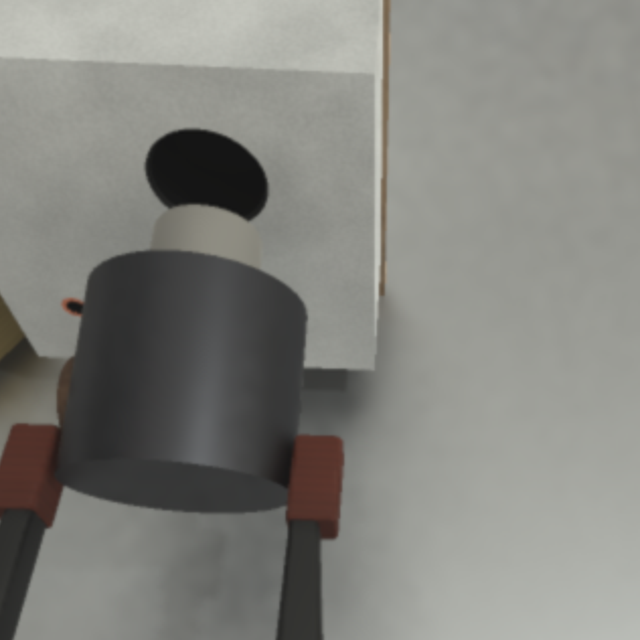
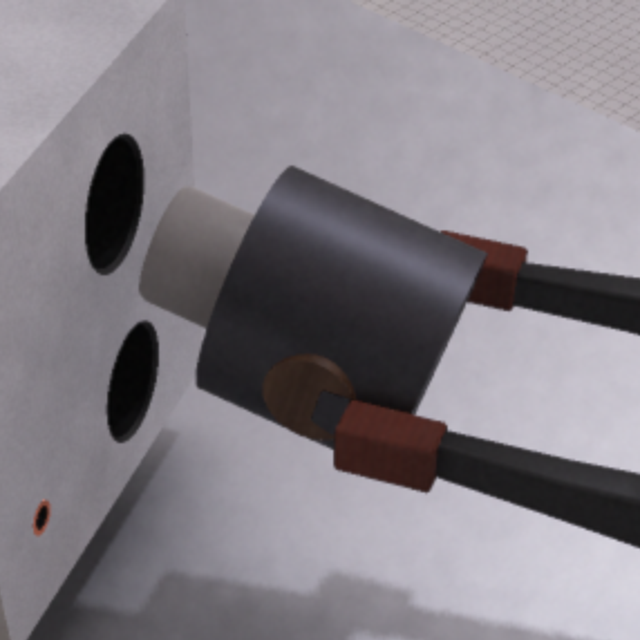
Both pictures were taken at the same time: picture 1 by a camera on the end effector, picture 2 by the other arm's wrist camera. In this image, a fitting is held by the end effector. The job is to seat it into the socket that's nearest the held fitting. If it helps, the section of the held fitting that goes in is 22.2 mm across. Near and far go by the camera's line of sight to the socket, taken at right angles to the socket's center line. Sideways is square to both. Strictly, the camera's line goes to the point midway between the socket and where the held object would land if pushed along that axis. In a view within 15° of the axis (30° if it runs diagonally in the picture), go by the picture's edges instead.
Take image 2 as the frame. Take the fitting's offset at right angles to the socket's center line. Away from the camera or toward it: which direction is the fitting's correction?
Toward the camera.
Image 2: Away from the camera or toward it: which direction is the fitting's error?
Away from the camera.
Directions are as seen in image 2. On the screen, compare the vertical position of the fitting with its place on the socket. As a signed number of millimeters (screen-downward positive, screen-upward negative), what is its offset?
+4.5 mm
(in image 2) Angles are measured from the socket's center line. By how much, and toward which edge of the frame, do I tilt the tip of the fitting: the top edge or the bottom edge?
11° toward the bottom edge
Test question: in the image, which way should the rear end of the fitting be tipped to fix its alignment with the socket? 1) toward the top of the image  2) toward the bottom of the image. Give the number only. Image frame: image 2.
1
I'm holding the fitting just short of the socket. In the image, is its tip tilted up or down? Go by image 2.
Up
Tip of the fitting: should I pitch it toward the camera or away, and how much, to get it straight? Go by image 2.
Away, 9°
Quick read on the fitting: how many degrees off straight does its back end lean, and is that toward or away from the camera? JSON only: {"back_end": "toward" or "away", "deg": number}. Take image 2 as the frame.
{"back_end": "away", "deg": 9}
